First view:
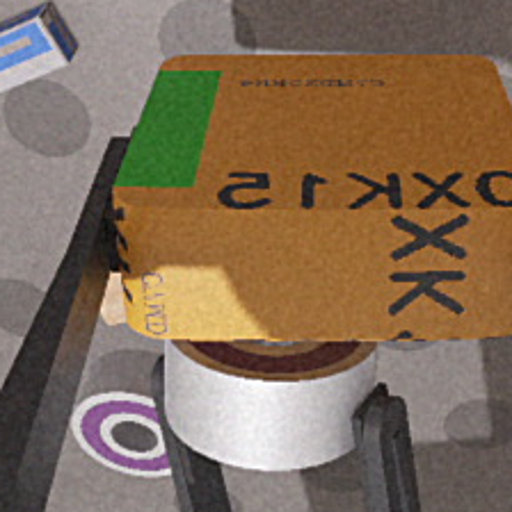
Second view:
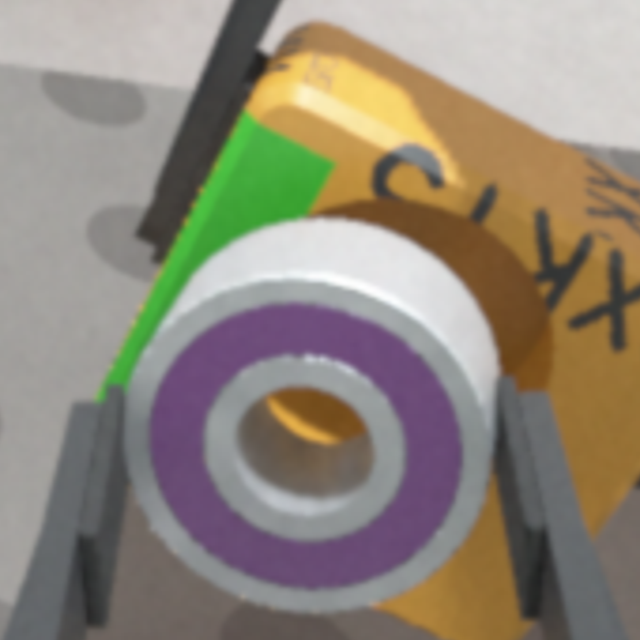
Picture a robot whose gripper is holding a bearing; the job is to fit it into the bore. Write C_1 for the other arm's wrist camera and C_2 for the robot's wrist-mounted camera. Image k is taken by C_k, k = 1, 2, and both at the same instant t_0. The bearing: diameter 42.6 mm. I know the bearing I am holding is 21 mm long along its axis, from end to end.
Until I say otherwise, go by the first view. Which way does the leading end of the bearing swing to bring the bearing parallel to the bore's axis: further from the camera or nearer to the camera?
nearer
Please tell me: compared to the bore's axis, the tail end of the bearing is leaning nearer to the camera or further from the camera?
nearer
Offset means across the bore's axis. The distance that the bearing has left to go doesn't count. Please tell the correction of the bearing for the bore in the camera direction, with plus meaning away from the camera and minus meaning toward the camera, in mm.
-1.0 mm
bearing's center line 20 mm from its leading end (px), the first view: (268, 406)
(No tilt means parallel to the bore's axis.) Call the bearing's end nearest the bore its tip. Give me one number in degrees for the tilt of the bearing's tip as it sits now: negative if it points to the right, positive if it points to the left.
-4°
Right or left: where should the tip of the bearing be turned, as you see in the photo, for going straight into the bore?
left
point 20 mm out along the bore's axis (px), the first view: (308, 347)
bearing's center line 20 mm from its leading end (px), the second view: (304, 448)
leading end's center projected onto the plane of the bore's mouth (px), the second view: (342, 327)
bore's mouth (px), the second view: (391, 347)
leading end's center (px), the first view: (272, 325)
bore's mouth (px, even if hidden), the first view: (307, 265)
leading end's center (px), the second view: (328, 382)
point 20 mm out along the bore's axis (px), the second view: (375, 424)
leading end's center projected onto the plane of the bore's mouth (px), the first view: (270, 263)
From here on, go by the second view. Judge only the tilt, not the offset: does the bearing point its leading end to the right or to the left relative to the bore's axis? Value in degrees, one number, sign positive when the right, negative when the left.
2
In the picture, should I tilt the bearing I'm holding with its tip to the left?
Yes
